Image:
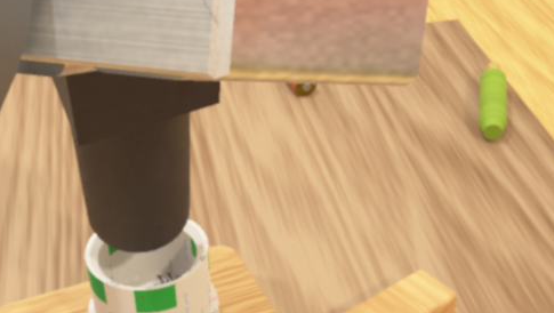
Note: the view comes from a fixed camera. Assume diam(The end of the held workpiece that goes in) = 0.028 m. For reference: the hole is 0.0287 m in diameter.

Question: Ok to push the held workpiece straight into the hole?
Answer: Not yet. Tilt the held workpiece's back end 22° to the far side, pivoting on its bottom. Shift the held workpiece 1 mm right and 2 mm to the far side. Then slide it straight in.
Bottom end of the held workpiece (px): (138, 207)
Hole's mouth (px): (146, 248)
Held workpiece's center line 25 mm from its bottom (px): (133, 154)
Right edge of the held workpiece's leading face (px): (189, 202)
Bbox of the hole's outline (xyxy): [96, 217, 196, 282]
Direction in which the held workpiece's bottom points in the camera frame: [0.01, 0.48, 0.88]
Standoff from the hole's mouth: 16 mm
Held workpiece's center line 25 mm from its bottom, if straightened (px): (128, 129)
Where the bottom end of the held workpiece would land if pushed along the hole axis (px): (144, 253)
